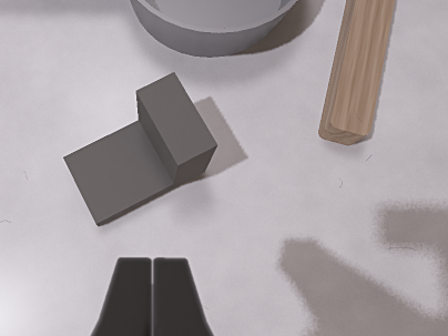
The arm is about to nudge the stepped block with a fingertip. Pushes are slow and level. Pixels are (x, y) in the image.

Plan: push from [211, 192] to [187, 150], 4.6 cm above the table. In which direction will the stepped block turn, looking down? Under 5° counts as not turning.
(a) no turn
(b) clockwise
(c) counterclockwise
c
